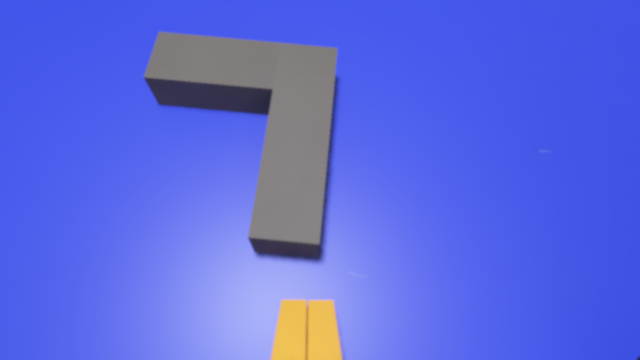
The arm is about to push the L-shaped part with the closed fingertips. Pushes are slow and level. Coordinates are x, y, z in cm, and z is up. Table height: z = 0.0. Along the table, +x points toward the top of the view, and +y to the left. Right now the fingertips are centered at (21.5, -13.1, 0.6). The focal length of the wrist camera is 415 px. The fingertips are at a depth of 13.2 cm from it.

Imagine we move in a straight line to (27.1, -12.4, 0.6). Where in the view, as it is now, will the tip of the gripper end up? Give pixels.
(291, 156)

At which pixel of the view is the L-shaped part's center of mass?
(266, 116)

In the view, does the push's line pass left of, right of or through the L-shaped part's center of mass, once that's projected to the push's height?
Right of it

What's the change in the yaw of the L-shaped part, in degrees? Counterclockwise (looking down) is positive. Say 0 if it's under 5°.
7

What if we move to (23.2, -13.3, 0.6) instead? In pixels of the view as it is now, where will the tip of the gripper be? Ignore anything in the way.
(315, 259)

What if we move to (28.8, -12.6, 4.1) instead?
(296, 55)
